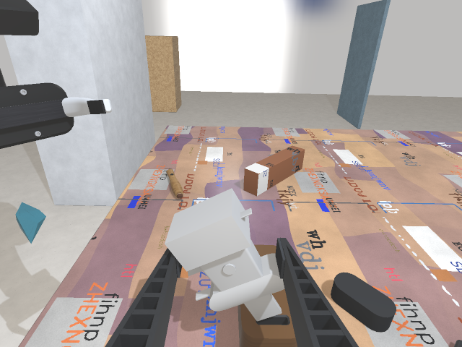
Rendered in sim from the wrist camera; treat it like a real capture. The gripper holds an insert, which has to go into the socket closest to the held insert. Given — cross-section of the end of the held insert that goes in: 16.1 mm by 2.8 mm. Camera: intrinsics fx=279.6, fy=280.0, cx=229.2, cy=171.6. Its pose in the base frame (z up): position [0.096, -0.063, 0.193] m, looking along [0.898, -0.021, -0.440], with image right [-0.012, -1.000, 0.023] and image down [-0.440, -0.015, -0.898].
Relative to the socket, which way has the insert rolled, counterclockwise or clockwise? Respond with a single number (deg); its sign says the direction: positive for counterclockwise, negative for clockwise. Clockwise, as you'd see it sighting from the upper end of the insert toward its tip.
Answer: -2
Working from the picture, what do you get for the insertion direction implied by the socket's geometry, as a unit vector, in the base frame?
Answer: [0.00, 0.00, -1.00]
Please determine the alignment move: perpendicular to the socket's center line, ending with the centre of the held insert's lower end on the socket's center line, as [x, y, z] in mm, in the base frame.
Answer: [0.0, -2.4, 0.0]
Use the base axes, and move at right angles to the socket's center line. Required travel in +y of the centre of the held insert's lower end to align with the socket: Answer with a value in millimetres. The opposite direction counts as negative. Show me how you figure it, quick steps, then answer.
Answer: Move right ≈ 2.3 mm, along [-0.26, -0.97, 0.00]
Move away from the camera ≈ 0.6 mm, along [0.97, -0.26, 0.00]
y: 2.3 × -0.97 + 0.6 × -0.26 = -2.4 mm
Answer: -2.4
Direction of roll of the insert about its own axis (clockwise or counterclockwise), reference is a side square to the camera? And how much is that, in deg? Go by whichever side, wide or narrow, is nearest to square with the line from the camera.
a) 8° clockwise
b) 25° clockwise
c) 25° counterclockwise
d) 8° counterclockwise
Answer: b
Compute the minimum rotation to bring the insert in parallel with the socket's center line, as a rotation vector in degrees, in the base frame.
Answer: [29, 0, 0]
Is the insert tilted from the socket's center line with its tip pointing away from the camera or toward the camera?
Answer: away
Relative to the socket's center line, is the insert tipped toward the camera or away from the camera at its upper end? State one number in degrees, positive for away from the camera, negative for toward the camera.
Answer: -8
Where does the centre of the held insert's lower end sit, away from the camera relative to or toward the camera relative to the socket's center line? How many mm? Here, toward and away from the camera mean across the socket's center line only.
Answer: toward, 0.6 mm
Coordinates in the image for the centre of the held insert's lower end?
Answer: (269, 315)
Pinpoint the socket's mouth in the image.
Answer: (272, 319)
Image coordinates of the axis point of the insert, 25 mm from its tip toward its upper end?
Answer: (250, 288)
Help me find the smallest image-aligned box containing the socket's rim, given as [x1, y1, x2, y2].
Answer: [256, 315, 288, 323]
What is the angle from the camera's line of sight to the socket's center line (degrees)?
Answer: 37°
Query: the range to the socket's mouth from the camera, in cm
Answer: 18.8 cm
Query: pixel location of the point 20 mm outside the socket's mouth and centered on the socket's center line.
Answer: (275, 295)
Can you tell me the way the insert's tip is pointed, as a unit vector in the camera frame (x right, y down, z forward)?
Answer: [0.46, 0.79, 0.39]
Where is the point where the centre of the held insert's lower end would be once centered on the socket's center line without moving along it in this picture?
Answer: (273, 315)
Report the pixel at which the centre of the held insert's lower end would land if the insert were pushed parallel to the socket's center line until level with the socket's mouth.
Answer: (268, 319)
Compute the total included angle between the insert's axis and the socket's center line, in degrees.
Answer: 29°
